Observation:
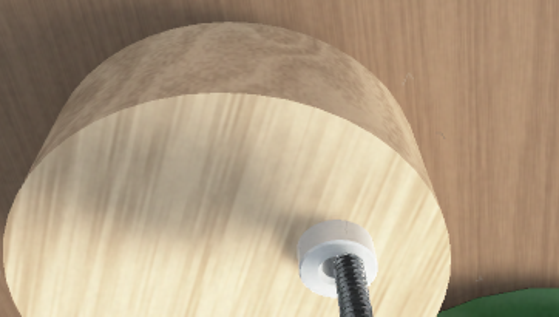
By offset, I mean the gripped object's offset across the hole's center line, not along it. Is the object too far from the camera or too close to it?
Too close to the camera, by 2.5 mm.
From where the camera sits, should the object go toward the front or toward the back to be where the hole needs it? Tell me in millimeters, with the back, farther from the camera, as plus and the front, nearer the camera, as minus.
+2.5 mm
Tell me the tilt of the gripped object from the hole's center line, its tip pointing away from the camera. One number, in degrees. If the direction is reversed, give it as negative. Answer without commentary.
0.0
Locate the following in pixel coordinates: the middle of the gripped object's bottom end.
(348, 263)
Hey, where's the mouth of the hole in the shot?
(338, 271)
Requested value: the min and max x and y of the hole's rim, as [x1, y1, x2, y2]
[322, 259, 354, 282]
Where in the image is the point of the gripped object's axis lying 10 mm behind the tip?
(356, 313)
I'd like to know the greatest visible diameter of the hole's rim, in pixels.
32 px
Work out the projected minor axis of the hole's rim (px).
23 px
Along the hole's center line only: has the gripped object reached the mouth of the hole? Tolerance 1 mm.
Yes
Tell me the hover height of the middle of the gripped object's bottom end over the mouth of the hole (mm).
0.5 mm
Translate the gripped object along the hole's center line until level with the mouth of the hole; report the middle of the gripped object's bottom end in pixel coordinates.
(347, 260)
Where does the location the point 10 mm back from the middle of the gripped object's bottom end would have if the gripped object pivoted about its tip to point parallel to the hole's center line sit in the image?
(356, 313)
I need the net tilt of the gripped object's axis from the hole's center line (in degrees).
0.0°
